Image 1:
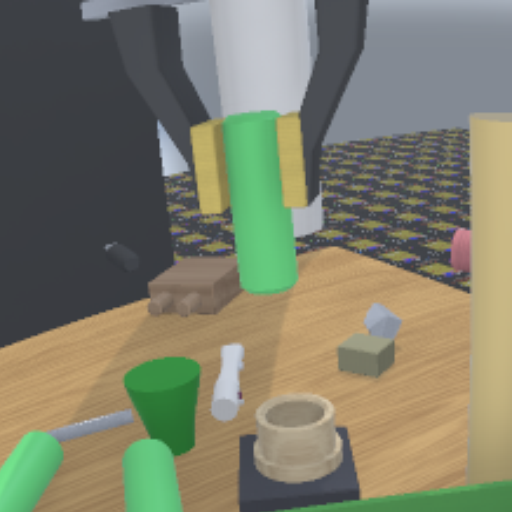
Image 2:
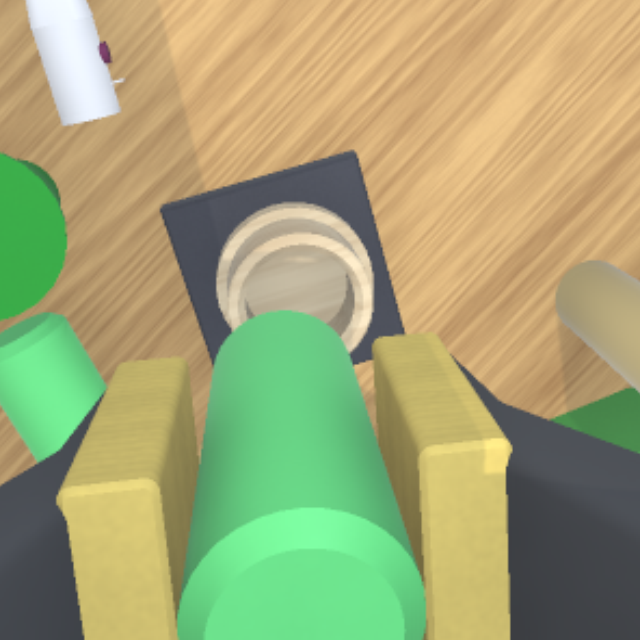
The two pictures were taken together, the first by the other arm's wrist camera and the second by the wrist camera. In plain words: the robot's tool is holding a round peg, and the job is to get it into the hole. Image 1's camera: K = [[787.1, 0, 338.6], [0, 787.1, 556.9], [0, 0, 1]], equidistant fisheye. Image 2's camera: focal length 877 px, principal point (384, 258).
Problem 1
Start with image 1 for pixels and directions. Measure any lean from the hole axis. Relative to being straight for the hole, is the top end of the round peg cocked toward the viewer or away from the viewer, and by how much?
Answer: Away from the viewer, 3°
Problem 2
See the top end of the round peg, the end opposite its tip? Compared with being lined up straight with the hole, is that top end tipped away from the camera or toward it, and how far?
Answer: Away from the camera, 3 degrees.
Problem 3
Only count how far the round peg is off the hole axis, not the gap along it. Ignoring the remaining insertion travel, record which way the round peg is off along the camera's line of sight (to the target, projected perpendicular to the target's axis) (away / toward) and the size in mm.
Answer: Away, 6 mm
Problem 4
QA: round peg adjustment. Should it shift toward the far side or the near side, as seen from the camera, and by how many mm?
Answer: Near side, 6 mm
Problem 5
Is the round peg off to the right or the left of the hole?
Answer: It's off to the left.
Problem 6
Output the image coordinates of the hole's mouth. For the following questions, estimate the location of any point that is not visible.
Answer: (294, 410)
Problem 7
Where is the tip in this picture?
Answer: (270, 288)
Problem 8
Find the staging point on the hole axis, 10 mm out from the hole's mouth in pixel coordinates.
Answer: (292, 384)
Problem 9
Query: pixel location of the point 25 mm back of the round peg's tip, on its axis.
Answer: (261, 212)
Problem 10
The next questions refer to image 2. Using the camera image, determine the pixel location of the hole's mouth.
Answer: (301, 305)
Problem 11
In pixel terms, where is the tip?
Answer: (283, 372)
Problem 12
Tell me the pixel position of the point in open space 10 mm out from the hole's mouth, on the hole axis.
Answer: (306, 323)
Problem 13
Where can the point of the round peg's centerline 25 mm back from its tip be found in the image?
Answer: (289, 452)
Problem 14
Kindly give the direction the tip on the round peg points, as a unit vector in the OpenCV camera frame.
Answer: [-0.14, -0.21, 0.97]
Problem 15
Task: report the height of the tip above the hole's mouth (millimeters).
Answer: 42 mm
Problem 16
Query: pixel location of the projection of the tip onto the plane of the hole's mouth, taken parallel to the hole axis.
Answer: (268, 284)
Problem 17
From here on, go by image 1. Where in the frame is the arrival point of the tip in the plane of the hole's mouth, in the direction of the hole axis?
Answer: (280, 404)
